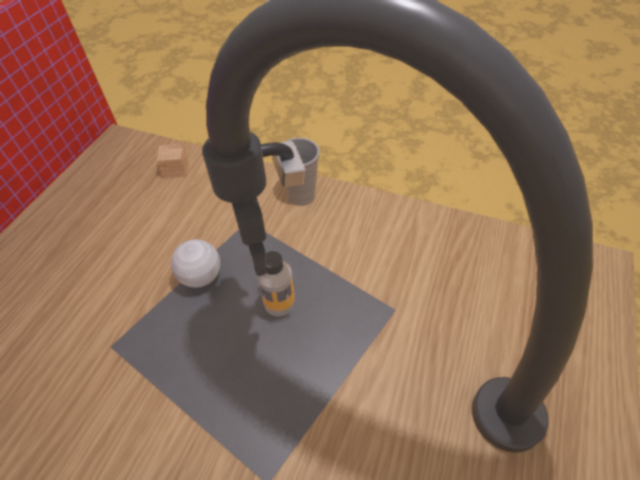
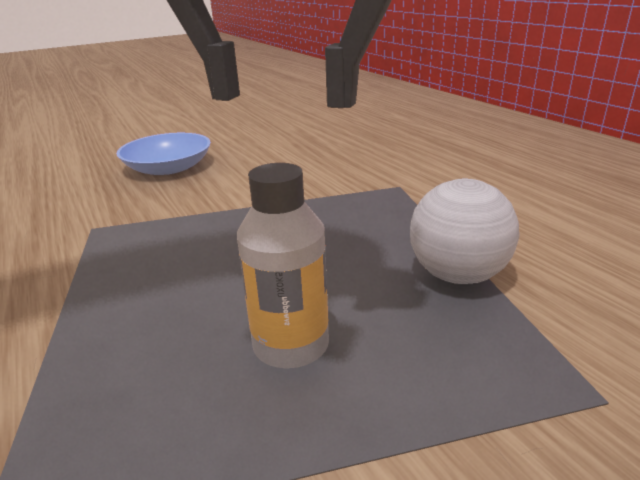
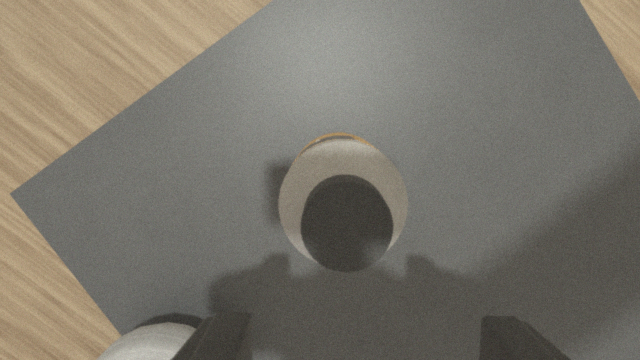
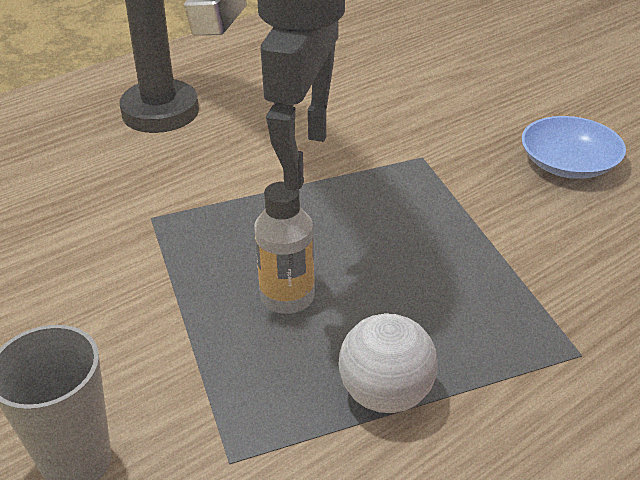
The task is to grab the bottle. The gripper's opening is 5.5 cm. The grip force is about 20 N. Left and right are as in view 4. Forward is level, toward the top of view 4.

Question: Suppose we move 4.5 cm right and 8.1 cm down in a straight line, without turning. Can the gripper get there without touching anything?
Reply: Yes
